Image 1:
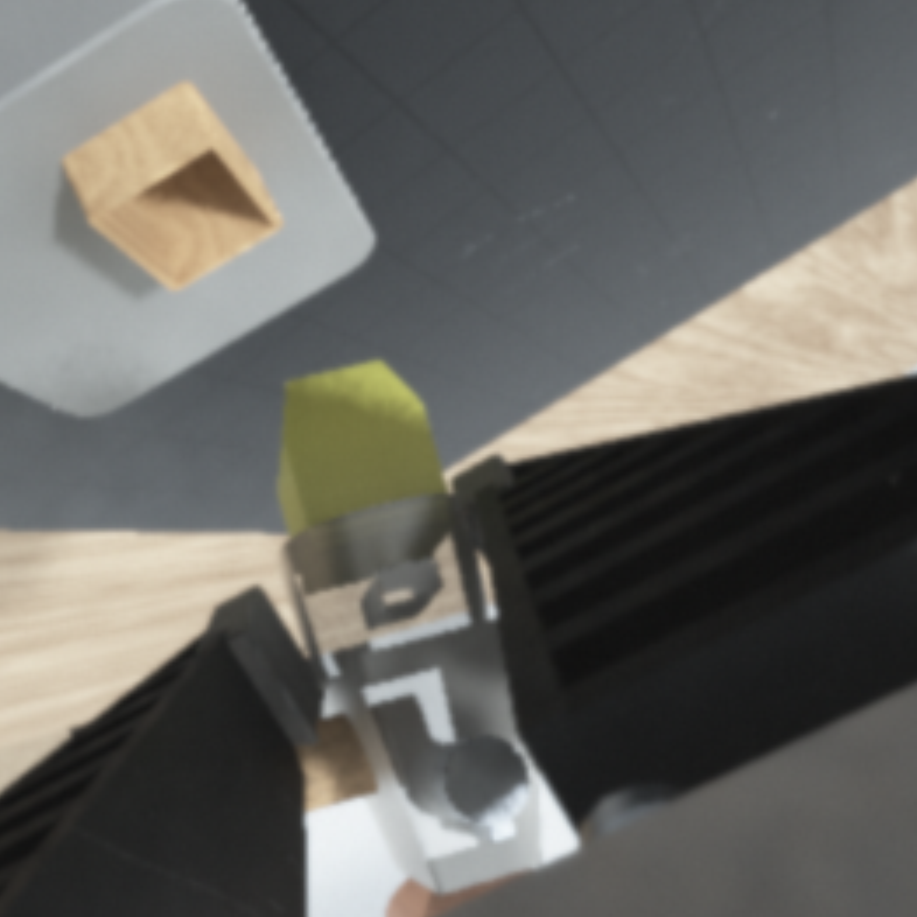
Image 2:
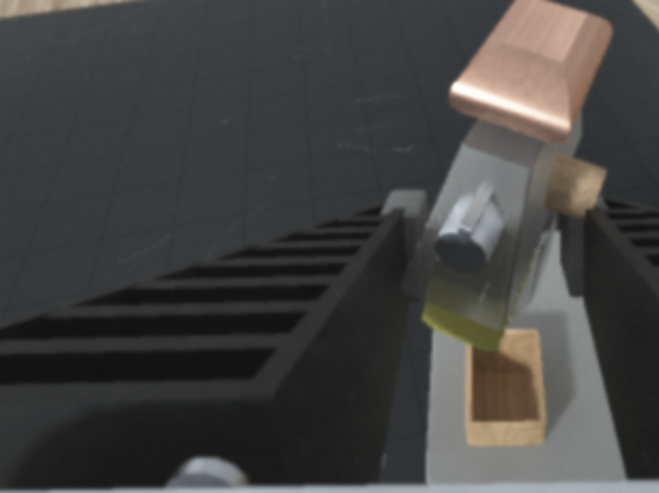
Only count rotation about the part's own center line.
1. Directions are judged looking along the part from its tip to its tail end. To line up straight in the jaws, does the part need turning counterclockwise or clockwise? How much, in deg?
clockwise, 20°

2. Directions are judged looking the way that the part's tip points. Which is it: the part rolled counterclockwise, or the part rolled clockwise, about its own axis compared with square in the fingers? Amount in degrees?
clockwise, 20°

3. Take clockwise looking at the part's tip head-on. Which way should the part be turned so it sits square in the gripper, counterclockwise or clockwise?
clockwise

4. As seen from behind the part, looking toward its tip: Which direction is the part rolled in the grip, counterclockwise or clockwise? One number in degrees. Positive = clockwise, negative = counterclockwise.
+20

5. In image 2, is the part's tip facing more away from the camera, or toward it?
away
